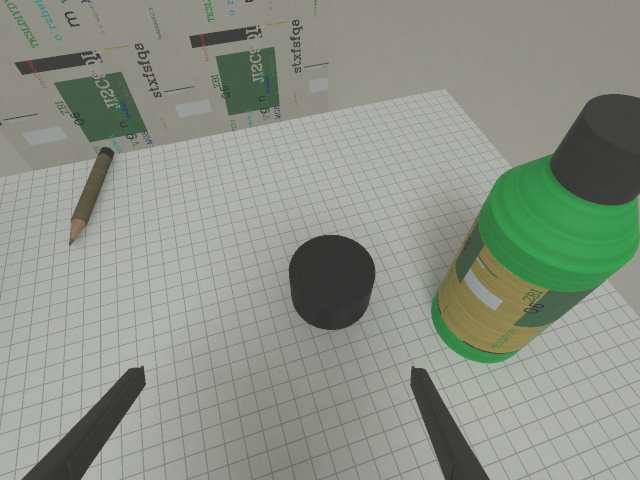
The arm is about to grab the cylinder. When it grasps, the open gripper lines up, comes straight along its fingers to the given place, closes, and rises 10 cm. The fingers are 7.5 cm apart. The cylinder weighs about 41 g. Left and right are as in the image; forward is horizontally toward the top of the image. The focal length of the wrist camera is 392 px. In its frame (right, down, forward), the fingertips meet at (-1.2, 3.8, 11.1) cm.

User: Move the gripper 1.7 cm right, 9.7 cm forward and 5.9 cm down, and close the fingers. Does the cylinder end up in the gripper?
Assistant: No

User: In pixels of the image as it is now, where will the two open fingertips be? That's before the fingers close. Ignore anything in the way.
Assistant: (261, 227) and (397, 227)

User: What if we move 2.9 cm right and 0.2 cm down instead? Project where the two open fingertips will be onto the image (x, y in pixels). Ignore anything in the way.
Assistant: (250, 377) and (510, 378)

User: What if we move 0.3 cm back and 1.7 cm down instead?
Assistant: (161, 401) and (401, 401)

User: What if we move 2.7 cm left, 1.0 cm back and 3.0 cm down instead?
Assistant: (85, 432) and (314, 432)

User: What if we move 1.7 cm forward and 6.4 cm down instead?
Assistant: (206, 377) and (377, 377)
